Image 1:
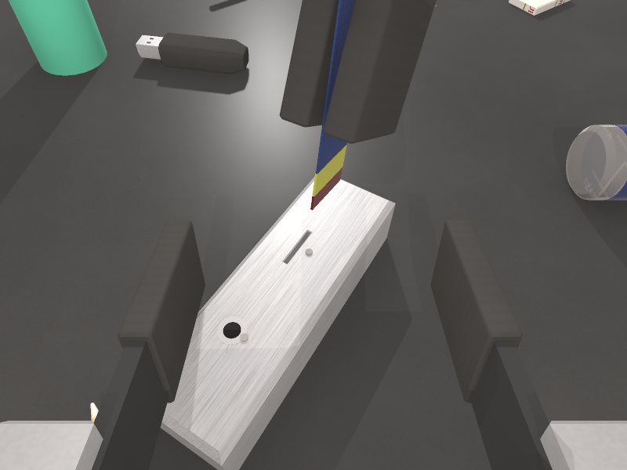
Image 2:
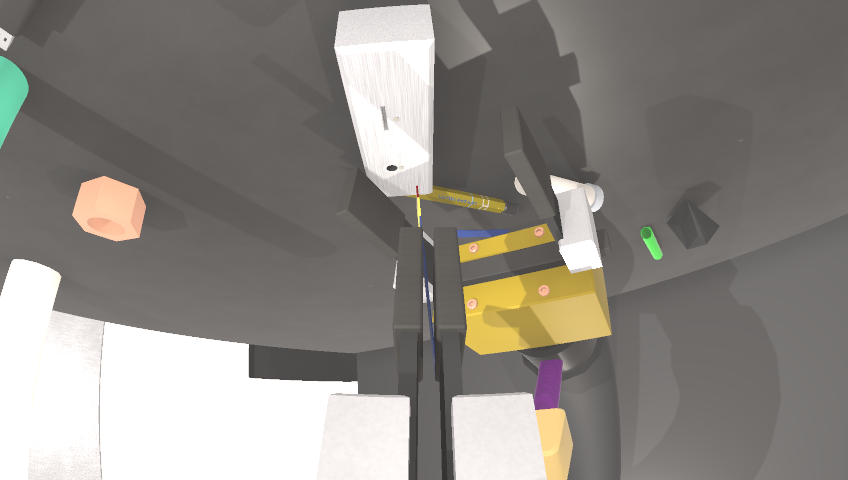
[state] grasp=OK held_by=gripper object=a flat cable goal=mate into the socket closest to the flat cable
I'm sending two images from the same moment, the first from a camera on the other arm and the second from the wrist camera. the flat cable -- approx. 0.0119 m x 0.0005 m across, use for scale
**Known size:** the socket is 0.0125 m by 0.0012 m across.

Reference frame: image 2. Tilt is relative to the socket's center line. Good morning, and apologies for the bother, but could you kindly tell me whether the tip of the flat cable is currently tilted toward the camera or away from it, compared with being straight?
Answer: Away

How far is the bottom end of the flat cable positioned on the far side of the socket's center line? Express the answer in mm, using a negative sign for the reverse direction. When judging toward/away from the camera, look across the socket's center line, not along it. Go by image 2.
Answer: 1.9

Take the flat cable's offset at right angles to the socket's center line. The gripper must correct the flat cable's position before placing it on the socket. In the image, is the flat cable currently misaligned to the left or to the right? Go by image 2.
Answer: To the right

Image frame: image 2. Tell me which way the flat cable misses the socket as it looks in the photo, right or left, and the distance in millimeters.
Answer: Right, 8.9 millimeters

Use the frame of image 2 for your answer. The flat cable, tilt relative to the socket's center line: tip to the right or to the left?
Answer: Left
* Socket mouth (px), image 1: [297, 246]
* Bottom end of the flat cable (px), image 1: [325, 194]
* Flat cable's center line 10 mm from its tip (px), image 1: [331, 158]
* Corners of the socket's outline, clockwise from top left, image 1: [307, 230], [311, 232], [287, 263], [283, 261]
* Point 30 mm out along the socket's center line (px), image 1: [297, 168]
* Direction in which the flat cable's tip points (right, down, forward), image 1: [-0.10, 0.65, 0.75]
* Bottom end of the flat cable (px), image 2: [417, 197]
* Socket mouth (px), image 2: [384, 119]
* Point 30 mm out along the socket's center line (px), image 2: [386, 200]
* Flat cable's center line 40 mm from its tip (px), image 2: [431, 331]
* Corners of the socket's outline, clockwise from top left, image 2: [381, 107], [384, 106], [388, 131], [384, 131]
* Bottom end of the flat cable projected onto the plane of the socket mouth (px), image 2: [412, 121]
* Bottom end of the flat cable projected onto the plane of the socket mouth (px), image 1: [320, 266]

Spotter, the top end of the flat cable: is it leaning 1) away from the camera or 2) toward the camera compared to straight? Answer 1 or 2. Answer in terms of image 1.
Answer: 1
